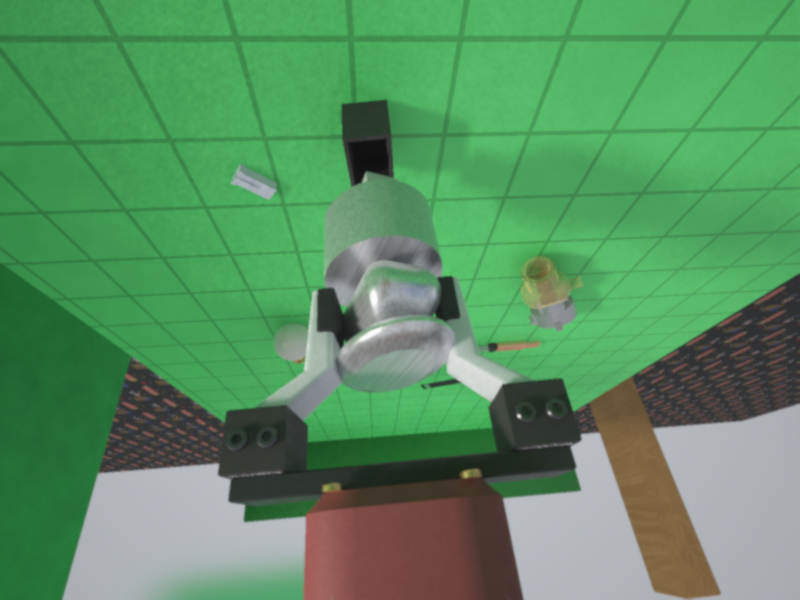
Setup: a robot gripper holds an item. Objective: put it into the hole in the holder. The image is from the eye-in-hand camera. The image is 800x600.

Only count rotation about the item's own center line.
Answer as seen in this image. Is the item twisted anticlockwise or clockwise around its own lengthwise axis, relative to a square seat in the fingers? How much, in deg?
24 deg clockwise
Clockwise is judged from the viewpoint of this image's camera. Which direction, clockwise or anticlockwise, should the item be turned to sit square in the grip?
Anticlockwise
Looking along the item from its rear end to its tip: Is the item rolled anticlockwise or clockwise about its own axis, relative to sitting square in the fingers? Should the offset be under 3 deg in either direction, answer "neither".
Clockwise
